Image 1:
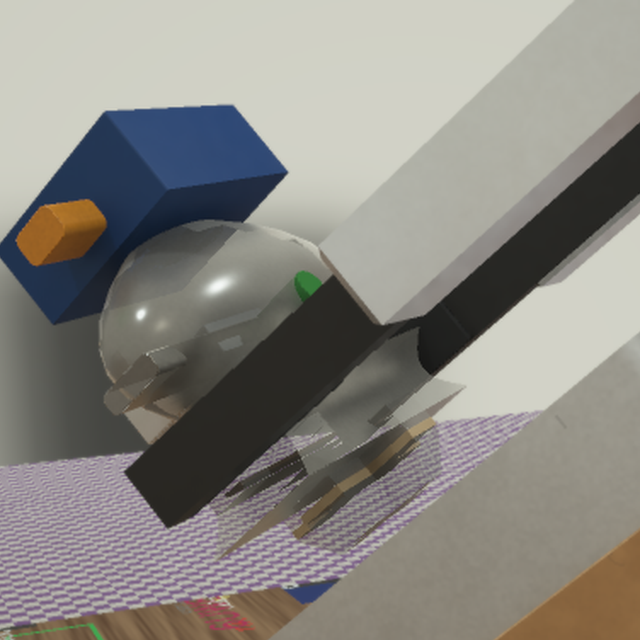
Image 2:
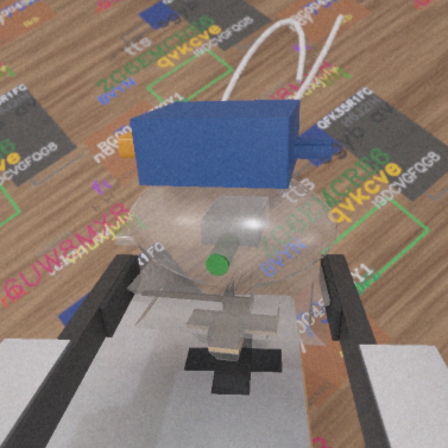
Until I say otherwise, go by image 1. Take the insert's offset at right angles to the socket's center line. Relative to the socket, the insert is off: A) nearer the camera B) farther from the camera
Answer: B

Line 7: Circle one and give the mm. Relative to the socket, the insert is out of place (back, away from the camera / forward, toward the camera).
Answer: Back, away from the camera, 1.5 mm

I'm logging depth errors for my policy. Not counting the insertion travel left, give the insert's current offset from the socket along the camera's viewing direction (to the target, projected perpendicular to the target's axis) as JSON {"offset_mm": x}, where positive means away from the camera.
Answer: {"offset_mm": 1.5}

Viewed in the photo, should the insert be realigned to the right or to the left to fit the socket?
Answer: Right

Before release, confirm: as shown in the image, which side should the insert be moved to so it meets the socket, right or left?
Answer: Right
